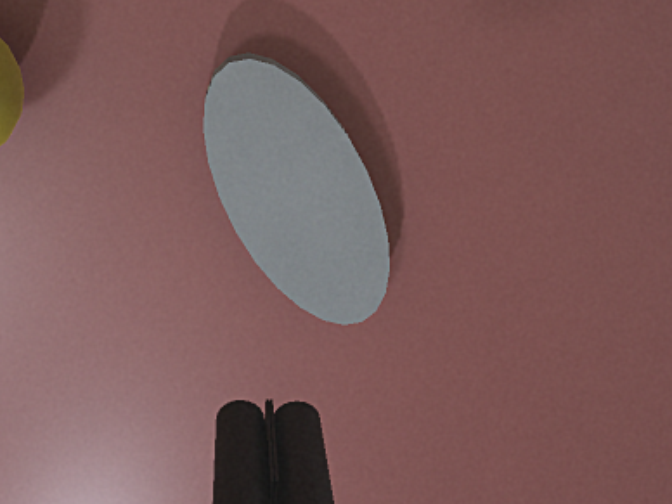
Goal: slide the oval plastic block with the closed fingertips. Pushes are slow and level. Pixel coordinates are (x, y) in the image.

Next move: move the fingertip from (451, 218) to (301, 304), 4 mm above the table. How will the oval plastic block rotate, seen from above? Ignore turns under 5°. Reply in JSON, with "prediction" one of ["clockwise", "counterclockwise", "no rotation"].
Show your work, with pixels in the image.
In the image, it goes mostly left.
The center of mass is at (298, 195).
The push's line passes below the center of mass.
Pushing left, below the center of mass, turns it clockwise.
Answer: {"prediction": "clockwise"}
